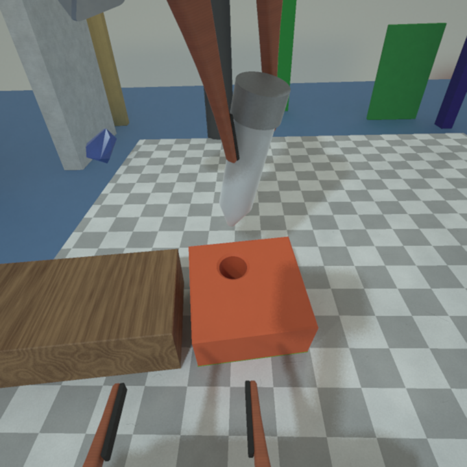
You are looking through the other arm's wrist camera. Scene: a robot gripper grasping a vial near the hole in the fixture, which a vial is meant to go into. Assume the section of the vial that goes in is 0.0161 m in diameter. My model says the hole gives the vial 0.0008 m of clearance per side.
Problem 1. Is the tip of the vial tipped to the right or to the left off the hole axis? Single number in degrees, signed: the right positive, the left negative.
-10
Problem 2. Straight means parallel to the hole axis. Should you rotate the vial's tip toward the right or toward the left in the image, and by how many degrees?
Toward the right, 10°
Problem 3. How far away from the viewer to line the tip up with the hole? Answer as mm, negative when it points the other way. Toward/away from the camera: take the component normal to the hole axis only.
3.7
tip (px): [231, 223]
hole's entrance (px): [233, 265]
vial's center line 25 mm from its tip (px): [239, 186]
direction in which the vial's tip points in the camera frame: [-0.16, 0.65, 0.74]
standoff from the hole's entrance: 42.5 mm
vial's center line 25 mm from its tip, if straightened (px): [230, 185]
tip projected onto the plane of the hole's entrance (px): [231, 270]
